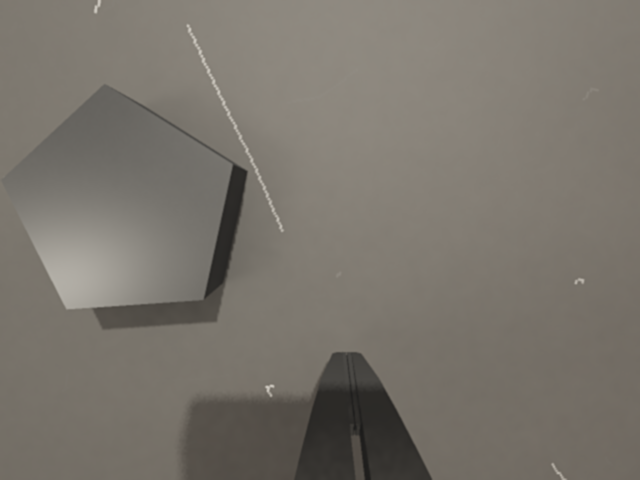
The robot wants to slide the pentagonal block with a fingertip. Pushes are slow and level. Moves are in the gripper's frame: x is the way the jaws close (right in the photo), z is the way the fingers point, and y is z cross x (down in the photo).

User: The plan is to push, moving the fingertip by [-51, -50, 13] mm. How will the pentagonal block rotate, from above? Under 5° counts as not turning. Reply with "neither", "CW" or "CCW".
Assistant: CCW
